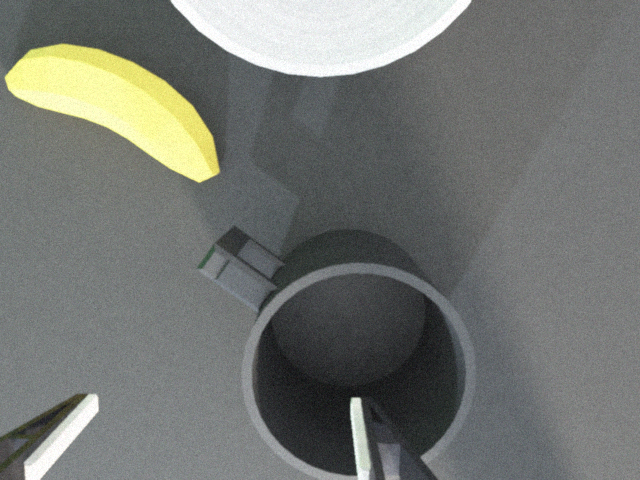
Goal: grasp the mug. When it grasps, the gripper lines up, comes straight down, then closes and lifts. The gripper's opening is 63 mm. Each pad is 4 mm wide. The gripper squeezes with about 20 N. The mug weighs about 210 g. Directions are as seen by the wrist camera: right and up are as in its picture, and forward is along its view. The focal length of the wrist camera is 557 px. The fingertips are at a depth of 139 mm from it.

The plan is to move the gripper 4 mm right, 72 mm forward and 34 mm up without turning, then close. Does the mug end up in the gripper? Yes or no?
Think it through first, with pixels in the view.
Open fingertips: (185, 256) and (351, 258)
Their height above the table: 58 mm
Way in: a finger hits the mug at (360, 274).
Answer: No

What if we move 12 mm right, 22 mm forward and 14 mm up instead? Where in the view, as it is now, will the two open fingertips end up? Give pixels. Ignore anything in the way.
(169, 331) and (387, 334)

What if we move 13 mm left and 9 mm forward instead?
(61, 392) and (299, 396)

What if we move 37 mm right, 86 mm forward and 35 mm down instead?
(274, 426) and (430, 429)

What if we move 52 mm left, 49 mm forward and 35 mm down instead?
(2, 465) and (189, 468)

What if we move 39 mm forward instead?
(146, 366) and (344, 369)

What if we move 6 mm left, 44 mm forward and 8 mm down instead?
(133, 386) and (325, 389)
